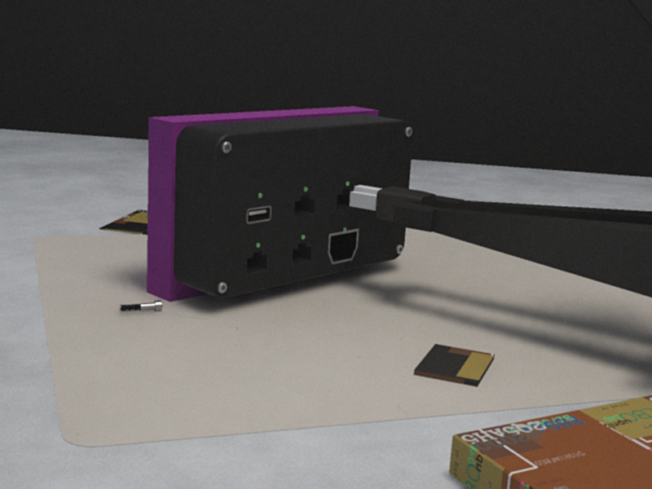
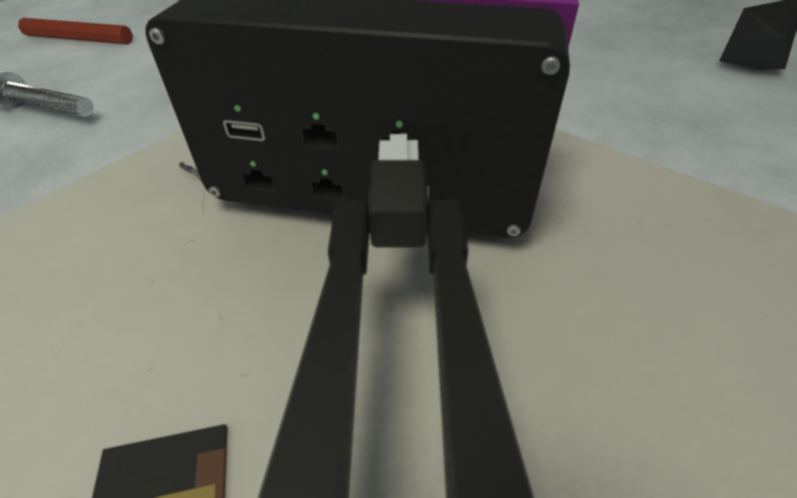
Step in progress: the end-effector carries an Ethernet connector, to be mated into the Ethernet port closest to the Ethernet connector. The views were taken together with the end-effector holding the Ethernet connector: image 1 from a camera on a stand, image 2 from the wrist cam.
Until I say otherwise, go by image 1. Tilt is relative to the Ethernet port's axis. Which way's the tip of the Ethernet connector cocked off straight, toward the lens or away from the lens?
Toward

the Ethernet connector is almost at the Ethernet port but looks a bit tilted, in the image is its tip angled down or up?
its tip is angled down.

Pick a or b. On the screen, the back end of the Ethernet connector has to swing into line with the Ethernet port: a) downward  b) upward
a

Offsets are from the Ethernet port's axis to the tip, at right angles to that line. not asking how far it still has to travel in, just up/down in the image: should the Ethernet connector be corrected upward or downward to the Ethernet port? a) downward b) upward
a

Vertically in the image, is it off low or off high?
High

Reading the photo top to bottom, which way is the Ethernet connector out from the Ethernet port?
Toward the top
